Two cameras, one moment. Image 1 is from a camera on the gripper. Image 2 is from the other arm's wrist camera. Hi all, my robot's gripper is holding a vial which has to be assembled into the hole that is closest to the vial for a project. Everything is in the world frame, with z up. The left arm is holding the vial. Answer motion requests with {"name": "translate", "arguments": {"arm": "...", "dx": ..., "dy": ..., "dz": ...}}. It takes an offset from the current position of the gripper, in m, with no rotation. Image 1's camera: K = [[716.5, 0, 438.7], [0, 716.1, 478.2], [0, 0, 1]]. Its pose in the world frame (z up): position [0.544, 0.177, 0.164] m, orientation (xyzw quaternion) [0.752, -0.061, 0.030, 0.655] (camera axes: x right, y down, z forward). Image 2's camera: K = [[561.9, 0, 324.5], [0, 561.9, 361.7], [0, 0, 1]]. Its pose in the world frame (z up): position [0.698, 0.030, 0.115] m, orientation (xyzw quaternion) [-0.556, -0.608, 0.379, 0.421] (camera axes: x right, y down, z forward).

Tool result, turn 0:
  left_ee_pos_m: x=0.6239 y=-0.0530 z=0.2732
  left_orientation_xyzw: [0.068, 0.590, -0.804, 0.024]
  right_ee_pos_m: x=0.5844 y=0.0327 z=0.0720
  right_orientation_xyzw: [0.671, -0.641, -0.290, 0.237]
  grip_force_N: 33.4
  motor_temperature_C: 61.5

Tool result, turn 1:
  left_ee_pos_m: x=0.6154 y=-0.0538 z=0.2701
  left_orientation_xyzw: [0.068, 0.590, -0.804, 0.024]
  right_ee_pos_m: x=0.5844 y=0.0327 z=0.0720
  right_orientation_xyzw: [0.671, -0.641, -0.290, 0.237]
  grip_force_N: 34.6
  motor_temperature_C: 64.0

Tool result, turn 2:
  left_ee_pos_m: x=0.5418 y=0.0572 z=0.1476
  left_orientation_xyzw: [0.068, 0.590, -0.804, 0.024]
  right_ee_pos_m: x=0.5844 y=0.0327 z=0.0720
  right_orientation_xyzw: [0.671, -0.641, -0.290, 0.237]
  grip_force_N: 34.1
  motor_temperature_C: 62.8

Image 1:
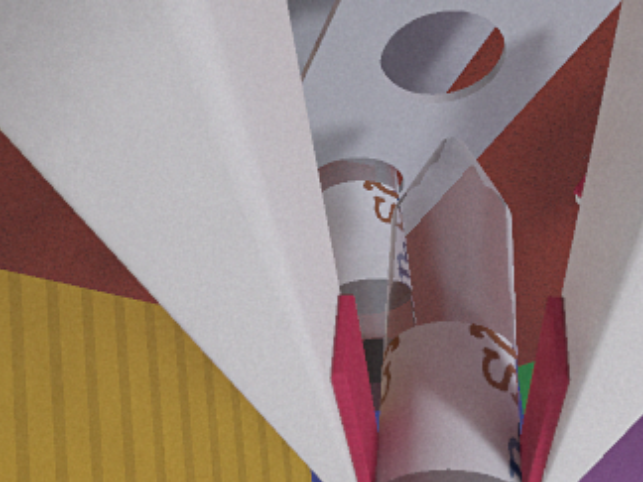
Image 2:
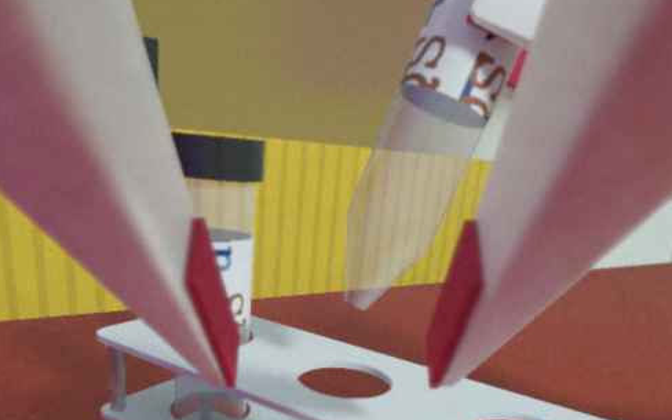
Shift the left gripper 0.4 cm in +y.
{"name": "translate", "arguments": {"arm": "left", "dx": 0.0000, "dy": 0.0040, "dz": 0.0000}}
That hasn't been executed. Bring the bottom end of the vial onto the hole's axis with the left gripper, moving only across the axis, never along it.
{"name": "translate", "arguments": {"arm": "left", "dx": 0.0007, "dy": -0.0006, "dz": 0.0000}}
